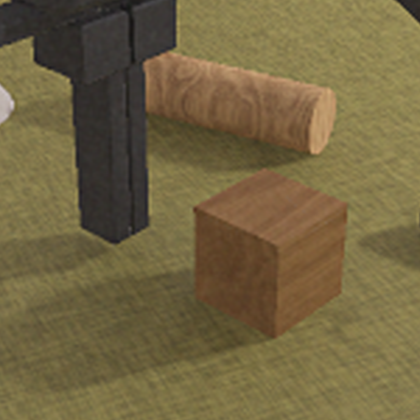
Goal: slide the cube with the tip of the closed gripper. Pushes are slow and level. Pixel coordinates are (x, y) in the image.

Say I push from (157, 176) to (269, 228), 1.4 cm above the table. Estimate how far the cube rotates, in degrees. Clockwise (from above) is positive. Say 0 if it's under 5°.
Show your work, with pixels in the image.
In the image, it goes mostly right.
The center of mass is at (269, 251). Projected to the push's height, it's at (269, 259).
The push's line passes above the center of mass.
Pushing right, above the center of mass, turns it clockwise.
Answer: 17
